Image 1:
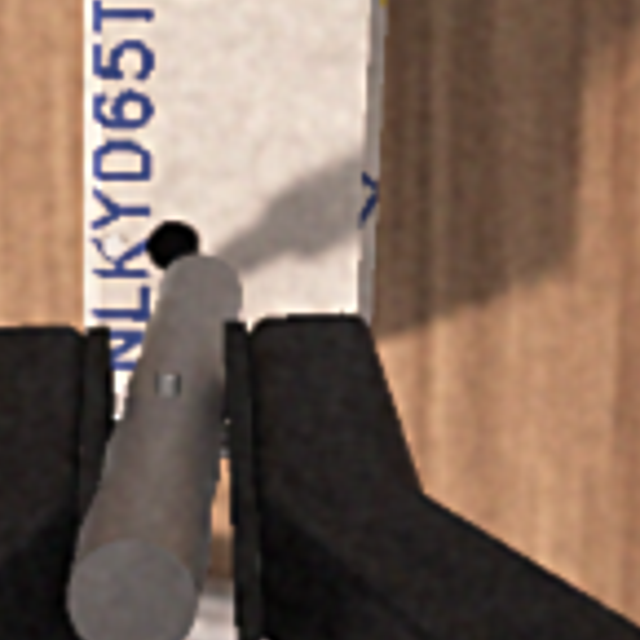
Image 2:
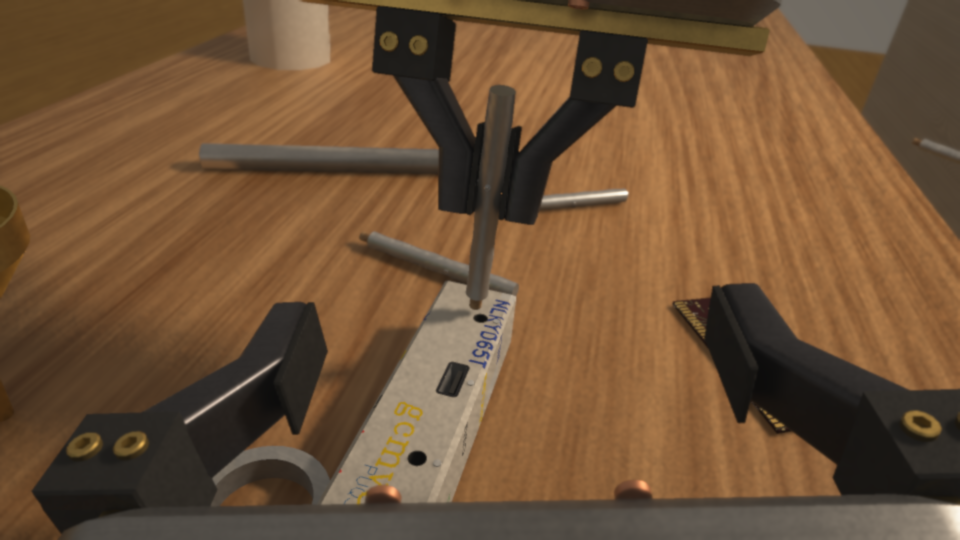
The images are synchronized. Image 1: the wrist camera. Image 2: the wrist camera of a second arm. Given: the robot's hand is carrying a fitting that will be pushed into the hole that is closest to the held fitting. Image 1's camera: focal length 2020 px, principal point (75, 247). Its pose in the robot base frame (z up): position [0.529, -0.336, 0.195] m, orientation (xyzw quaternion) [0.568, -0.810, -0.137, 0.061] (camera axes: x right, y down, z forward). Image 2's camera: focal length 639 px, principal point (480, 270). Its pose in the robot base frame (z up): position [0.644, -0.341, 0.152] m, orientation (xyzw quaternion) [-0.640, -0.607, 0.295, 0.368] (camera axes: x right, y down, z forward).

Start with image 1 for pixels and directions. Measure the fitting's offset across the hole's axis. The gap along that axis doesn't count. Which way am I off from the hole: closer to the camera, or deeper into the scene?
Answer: Deeper into the scene.

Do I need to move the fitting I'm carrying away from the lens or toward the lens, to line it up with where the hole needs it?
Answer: I need to move it toward the lens.

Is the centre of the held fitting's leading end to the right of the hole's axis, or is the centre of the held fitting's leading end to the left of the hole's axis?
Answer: right

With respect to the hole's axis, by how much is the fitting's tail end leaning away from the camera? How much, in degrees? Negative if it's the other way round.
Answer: -5

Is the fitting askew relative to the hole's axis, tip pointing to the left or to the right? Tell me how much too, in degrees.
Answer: 3° right
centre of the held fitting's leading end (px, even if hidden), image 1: (203, 281)
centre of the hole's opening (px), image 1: (173, 246)
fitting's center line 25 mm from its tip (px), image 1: (187, 354)
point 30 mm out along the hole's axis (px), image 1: (169, 362)
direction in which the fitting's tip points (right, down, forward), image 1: [0.11, -0.21, 0.97]
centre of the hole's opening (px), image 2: (480, 318)
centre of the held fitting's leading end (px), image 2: (475, 305)
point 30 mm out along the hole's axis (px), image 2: (487, 240)
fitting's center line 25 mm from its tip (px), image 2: (482, 245)
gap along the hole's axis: 2.7 mm
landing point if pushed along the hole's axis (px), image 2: (474, 312)
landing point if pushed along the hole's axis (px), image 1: (203, 271)
